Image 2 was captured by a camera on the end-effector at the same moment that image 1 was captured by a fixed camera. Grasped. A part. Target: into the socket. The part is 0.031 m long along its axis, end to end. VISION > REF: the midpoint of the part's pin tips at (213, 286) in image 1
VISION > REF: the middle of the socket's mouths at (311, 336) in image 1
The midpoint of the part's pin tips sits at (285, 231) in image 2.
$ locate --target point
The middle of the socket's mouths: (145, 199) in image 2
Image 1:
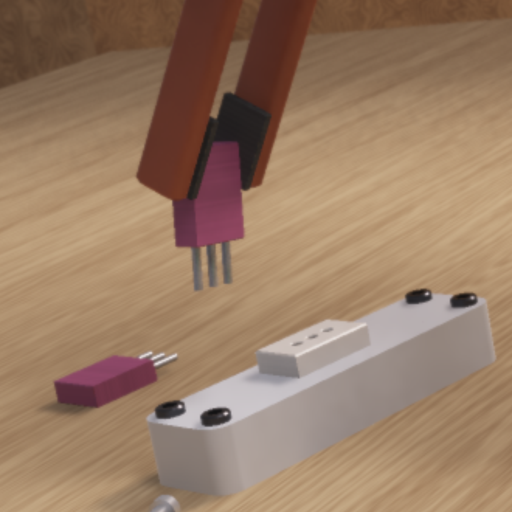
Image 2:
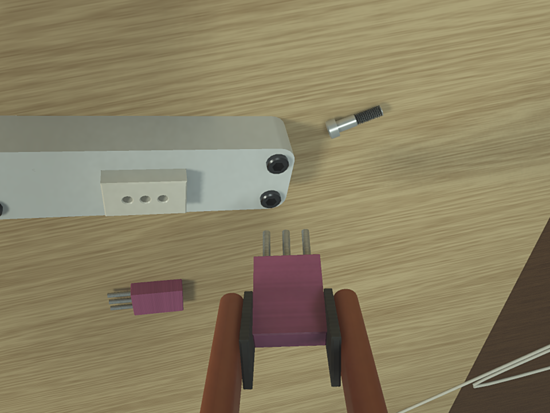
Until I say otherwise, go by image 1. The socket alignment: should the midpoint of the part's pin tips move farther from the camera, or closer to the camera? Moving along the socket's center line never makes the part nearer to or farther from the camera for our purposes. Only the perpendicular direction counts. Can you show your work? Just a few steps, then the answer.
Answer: Image 1: leading end at (213, 286), socket at (311, 336)
Image 2: leading end at (285, 231), socket at (145, 199)
Let g be the gap along the axis, d the offset away from image 1's camera, and s the offset to the right in image 1
s ≈ -19.5 mm
In image 1 it looks 14.8 mm out along the axis: 0.96 g + 0.27 d + 0.01 s = 14.8
In image 2 it looks 35.5 mm across the axis (right is positive): -0.62 d - 0.78 s = 35.5
Solving: g = 24.8 mm, d = -32.7 mm
Answer: farther
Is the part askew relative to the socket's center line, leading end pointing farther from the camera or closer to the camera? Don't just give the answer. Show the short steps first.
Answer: If it were straight, the part would be seen about 76° from end-on
It's seen about 82° from end-on
Its back end leans 82 - 76 = 6° farther from the camera, so its leading end points closer to the camera
Answer: closer
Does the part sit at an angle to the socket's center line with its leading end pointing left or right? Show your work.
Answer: Leading end at (213, 286)
20 mm back along its center line: (207, 195)
If it were straight, that would be at (195, 198)
The difference has a component of 11.6 px right
At about 4.67 px/mm, that's 11.6 / 4.67 = 2.5 mm
Its back end leans asin(2.5 / 20) = 7° that way, so its leading end points left
Answer: left
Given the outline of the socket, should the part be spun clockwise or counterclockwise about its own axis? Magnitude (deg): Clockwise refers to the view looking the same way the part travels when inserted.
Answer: clockwise, 11°
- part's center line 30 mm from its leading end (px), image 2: (289, 336)
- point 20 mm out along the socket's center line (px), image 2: (146, 253)
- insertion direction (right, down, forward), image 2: [-0.18, -0.74, 0.65]
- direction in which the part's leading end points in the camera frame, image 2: [-0.01, -0.74, 0.67]
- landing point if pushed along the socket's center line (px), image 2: (269, 166)
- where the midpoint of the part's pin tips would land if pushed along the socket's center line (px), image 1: (235, 392)
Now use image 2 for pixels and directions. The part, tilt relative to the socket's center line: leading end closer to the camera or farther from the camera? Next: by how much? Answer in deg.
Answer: farther, 1°
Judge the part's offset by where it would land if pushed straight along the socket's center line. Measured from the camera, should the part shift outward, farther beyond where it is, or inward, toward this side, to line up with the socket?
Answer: Outward
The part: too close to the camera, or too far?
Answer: Too close
